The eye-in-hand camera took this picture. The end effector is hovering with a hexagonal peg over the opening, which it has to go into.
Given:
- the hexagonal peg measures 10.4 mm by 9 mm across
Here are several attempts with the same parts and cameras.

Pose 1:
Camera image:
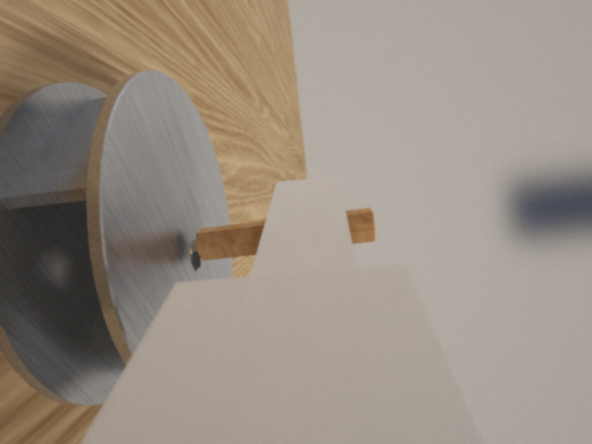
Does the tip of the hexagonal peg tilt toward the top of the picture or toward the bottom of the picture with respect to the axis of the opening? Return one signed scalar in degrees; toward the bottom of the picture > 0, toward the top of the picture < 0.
1
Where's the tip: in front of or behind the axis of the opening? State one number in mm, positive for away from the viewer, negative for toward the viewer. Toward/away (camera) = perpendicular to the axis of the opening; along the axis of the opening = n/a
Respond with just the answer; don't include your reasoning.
-3
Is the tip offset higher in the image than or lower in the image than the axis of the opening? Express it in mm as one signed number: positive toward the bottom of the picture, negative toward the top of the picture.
-3
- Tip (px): (201, 244)
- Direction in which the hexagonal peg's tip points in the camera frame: [-0.99, 0.12, 0.10]

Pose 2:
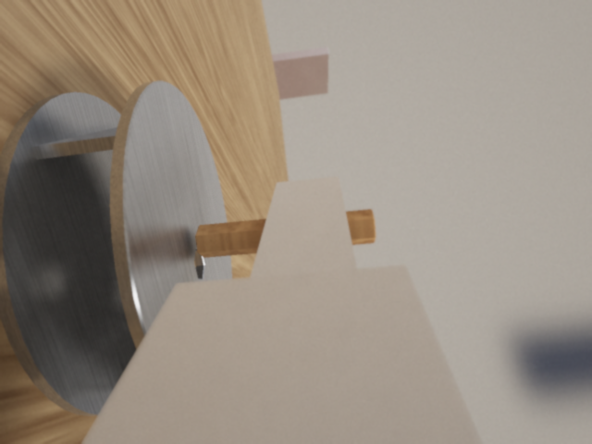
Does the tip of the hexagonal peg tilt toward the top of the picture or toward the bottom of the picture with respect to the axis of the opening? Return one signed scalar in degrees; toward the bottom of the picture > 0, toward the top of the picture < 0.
-2
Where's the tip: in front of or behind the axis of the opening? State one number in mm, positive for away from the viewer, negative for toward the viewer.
-2
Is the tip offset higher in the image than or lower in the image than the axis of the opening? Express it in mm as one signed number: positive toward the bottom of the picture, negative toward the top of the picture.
-7
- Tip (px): (200, 241)
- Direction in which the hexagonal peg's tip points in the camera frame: [-0.99, 0.09, 0.08]

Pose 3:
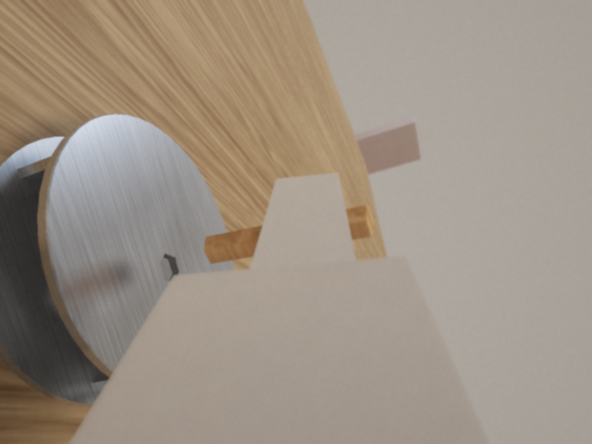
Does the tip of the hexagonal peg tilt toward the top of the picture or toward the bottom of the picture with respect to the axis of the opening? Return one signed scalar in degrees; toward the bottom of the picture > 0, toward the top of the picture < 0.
-4
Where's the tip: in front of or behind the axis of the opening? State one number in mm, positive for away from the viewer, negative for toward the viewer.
-1
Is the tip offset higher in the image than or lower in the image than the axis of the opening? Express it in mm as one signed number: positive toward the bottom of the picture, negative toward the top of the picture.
-2
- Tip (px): (211, 249)
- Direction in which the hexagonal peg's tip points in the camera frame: [-0.93, 0.18, 0.33]

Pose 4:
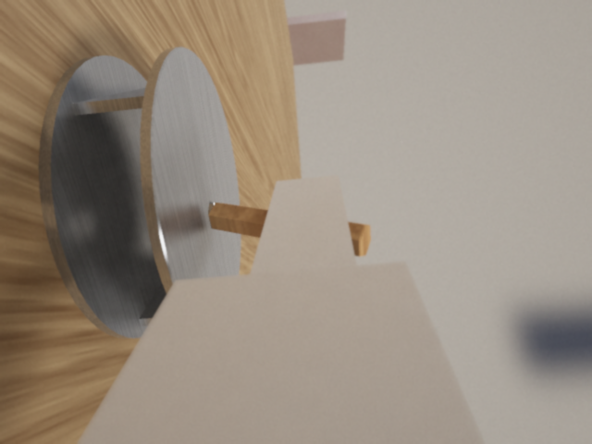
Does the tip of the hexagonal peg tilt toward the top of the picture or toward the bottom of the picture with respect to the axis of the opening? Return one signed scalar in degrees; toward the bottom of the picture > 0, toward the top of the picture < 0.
-11
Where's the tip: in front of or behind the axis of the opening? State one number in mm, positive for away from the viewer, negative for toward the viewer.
-4
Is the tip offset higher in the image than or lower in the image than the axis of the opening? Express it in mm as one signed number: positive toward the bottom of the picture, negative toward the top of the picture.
0
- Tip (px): (217, 215)
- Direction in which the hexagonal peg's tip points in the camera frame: [-0.88, -0.14, 0.46]

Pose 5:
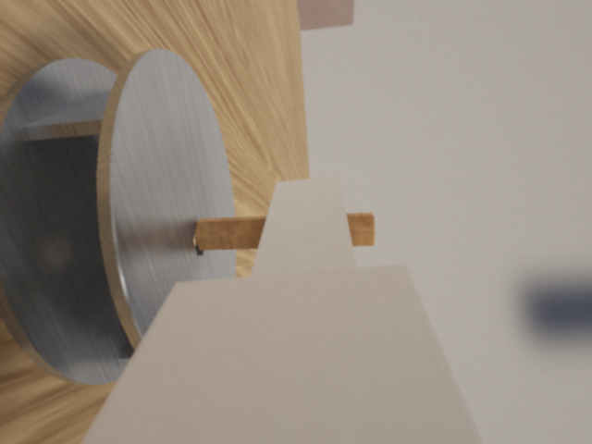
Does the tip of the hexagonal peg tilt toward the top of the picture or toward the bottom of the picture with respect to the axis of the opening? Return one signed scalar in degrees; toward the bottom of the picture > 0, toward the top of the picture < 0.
-2
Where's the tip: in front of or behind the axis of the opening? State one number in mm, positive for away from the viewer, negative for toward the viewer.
0
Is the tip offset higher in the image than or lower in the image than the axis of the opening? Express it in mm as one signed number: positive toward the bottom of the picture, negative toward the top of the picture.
-2
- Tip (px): (200, 234)
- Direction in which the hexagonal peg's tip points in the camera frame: [-0.99, 0.03, 0.10]
